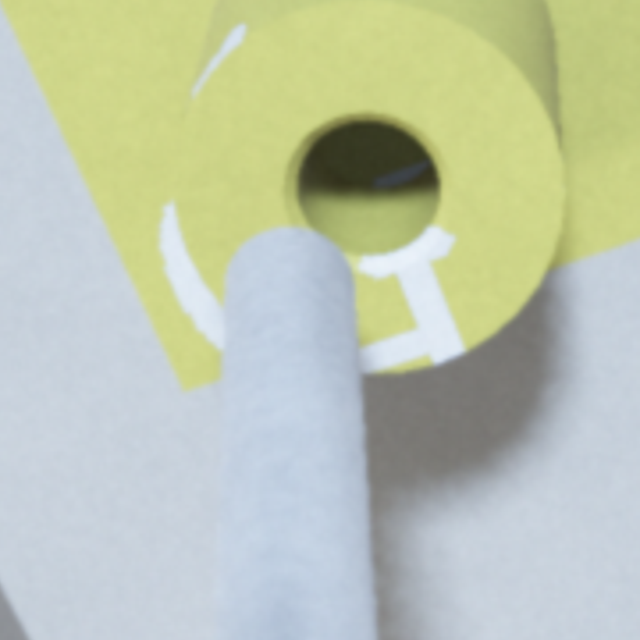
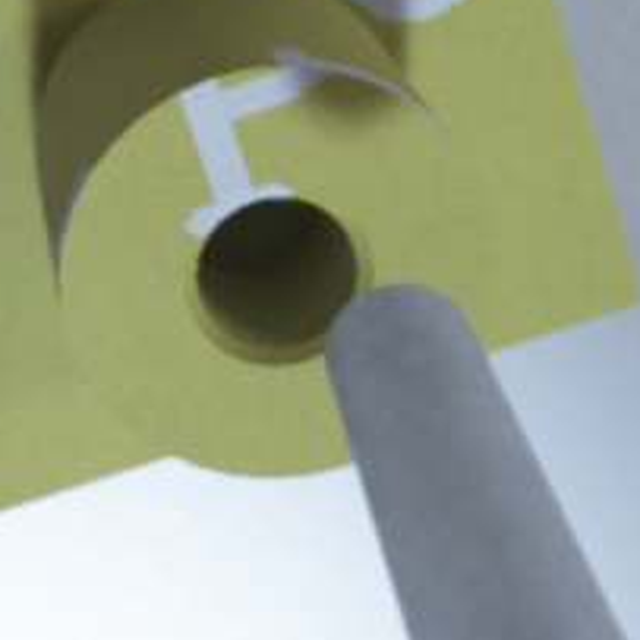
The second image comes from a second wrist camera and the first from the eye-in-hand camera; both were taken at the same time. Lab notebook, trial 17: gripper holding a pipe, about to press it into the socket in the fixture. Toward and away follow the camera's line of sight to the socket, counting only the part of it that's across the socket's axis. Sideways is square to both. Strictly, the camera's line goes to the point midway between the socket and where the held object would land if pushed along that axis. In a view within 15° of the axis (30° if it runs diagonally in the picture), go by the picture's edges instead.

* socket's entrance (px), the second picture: (279, 278)
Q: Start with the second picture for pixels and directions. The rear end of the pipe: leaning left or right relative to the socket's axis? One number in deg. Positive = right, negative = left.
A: -3
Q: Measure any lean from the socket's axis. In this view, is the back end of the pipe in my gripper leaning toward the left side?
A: Yes
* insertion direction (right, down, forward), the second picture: [0.00, -0.26, 0.97]
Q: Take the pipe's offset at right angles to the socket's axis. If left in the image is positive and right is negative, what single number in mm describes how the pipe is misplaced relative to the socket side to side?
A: -3.5 mm
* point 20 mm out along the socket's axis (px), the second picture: (356, 452)
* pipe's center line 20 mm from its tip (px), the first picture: (293, 478)
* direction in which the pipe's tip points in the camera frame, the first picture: [-0.07, -0.57, 0.82]
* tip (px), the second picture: (400, 354)
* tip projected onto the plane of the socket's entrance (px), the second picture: (352, 265)
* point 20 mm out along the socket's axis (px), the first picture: (351, 348)
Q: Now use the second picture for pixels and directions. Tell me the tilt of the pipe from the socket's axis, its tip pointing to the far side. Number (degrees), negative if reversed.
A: 4
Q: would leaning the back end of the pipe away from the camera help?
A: yes
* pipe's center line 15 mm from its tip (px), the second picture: (455, 493)
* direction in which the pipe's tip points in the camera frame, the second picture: [0.07, -0.23, 0.97]
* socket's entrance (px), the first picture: (368, 194)
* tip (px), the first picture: (290, 287)
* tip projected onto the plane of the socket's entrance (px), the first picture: (303, 205)
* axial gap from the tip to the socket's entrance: 11.2 mm
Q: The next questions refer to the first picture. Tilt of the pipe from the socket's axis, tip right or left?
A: left
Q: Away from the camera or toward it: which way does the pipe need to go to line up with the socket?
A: toward
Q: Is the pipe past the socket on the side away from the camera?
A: Yes
